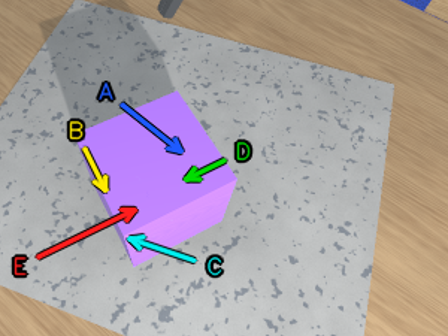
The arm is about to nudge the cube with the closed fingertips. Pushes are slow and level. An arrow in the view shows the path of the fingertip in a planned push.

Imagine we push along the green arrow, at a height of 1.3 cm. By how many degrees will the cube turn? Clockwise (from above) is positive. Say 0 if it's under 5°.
0
